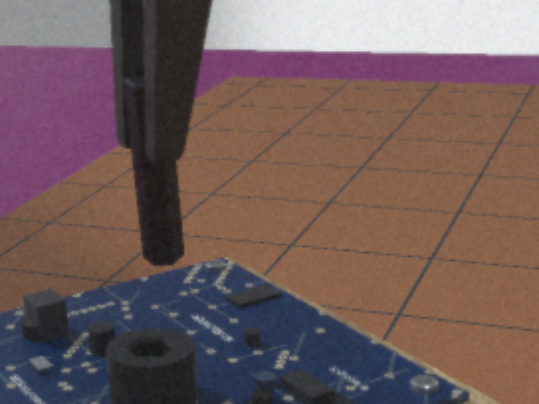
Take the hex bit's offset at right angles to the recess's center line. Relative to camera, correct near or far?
Near
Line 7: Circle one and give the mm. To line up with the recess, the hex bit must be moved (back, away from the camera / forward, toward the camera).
Forward, toward the camera, 8.5 mm
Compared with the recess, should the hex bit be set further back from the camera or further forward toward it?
Further forward
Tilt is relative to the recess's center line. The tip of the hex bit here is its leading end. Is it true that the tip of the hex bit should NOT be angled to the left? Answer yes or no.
no
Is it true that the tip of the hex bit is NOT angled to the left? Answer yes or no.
yes
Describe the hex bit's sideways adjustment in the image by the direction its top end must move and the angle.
Right, 2°
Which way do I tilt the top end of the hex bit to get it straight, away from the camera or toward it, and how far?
Away from the camera, 10 degrees
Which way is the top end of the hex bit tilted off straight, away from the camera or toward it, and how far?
Toward the camera, 10 degrees
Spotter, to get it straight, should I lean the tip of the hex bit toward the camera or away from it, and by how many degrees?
Toward the camera, 10°
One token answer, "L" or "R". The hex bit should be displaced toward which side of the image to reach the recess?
L
